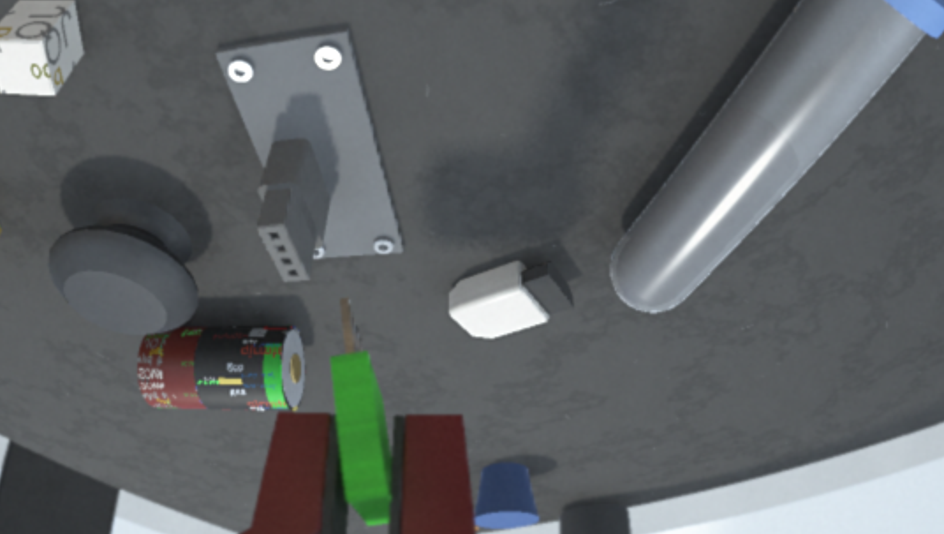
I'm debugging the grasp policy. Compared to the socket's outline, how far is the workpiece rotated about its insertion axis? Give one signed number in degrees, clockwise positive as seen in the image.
4.9°
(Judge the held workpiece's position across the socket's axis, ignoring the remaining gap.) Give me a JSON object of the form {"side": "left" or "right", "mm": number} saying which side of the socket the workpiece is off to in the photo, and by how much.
{"side": "right", "mm": 17}
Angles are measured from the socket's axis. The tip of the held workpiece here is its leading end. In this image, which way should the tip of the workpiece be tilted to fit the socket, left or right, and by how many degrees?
Right, 11.5 degrees
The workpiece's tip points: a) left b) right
a
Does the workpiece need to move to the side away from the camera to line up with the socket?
Yes
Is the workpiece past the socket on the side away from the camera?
No
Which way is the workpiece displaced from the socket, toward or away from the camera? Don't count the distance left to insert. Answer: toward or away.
toward
